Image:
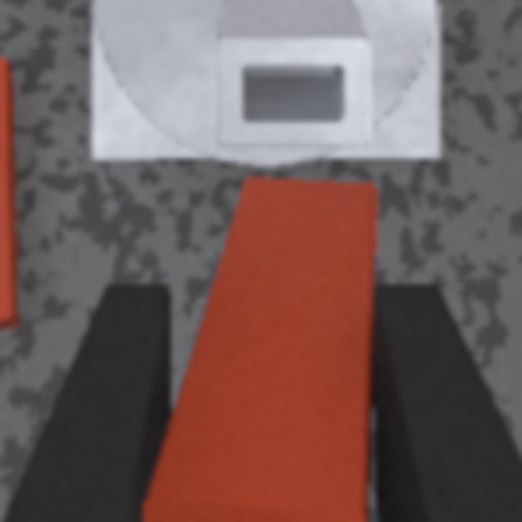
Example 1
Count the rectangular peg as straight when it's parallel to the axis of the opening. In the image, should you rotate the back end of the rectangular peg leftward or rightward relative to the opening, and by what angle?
Rightward, 7°

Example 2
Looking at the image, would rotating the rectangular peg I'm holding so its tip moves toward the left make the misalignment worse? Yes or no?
No

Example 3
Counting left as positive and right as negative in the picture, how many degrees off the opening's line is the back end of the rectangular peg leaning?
7°
